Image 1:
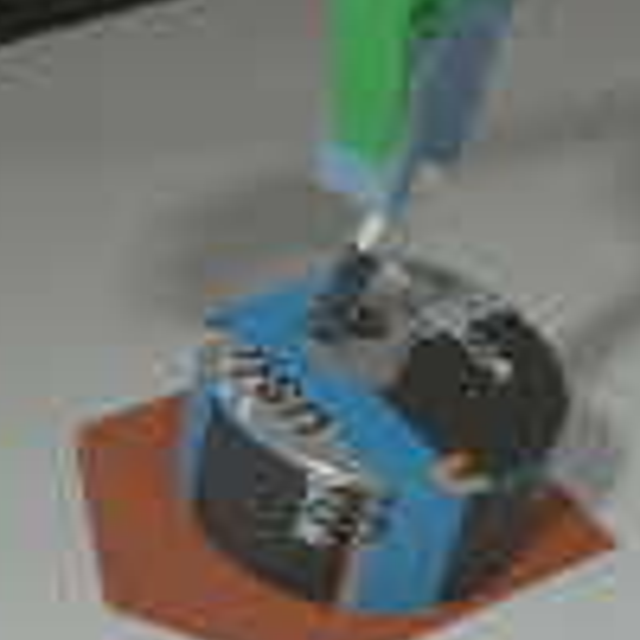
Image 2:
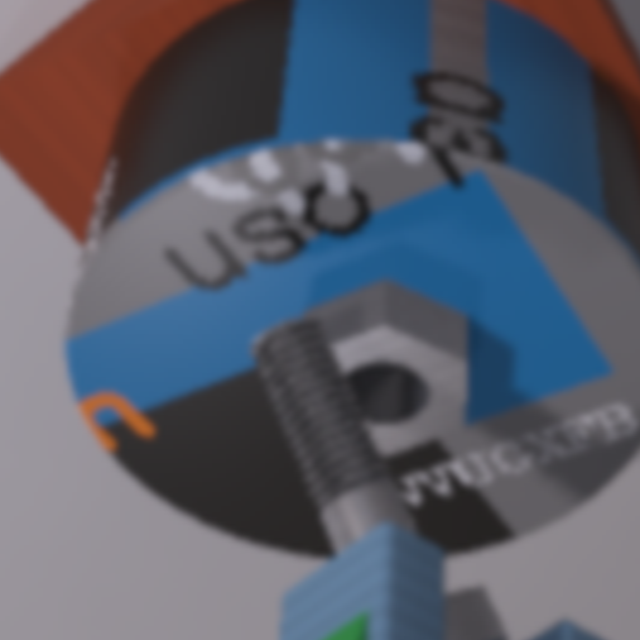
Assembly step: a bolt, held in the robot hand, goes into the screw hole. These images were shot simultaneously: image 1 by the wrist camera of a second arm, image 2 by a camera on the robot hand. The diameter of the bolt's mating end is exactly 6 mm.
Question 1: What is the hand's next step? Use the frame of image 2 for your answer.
Swing the bolt's rear end 27 degrees left and 24 degrees closer to the camera, pivoting on its tip. Shift the bolt 0.8 cm right and 0.7 cm farther from the camera. Then guide it straight in.
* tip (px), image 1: [314, 343]
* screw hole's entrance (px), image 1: [364, 322]
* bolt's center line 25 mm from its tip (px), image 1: [407, 173]
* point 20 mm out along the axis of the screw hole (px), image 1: [395, 201]
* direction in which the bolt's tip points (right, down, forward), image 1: [-0.49, 0.87, 0.06]
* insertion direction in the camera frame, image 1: [-0.28, 0.74, 0.61]
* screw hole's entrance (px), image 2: [383, 393]
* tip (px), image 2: [285, 334]
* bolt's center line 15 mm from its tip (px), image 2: [364, 512]
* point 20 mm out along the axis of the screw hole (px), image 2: [374, 597]
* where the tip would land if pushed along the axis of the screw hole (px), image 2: [286, 319]
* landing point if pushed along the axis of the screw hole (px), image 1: [312, 353]
